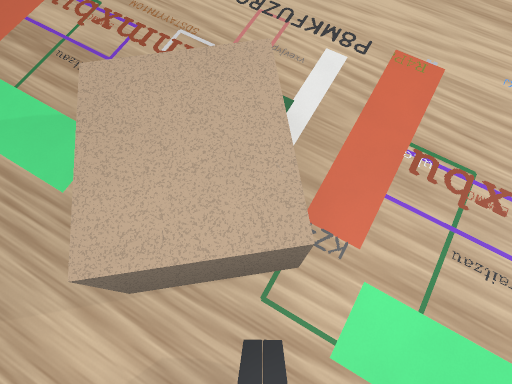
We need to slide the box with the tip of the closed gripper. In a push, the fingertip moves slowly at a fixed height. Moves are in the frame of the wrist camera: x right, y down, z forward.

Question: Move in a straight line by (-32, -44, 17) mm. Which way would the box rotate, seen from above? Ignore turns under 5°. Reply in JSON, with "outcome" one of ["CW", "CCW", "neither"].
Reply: {"outcome": "CW"}

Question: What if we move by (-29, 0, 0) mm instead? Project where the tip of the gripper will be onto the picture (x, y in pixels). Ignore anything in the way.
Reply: (193, 351)
